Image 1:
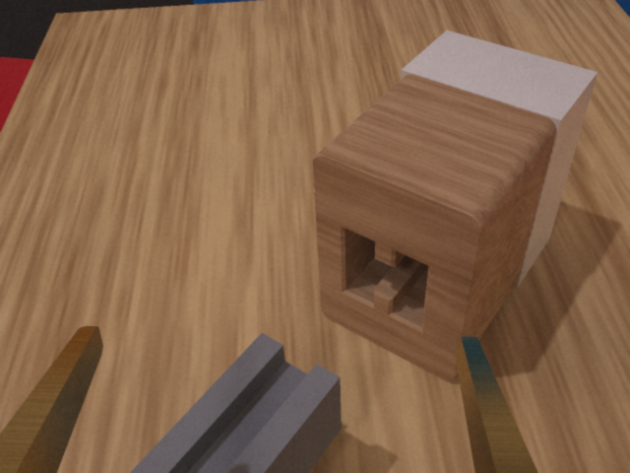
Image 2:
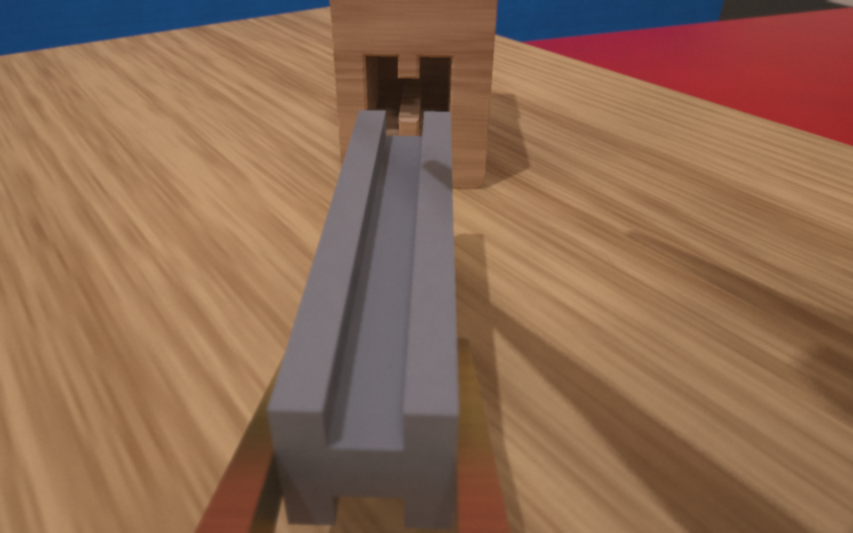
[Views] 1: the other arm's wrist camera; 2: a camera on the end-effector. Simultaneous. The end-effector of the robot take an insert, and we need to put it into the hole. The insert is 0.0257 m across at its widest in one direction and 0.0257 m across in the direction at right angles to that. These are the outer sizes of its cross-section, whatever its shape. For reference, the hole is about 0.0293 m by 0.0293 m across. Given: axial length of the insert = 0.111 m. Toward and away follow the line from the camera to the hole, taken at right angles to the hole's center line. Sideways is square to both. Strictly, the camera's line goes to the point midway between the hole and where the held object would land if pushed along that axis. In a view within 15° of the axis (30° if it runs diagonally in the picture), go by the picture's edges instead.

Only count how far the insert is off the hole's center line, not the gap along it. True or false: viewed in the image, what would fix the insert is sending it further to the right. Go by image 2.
False

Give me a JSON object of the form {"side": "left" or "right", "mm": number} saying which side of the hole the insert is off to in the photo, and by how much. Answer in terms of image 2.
{"side": "right", "mm": 1.0}
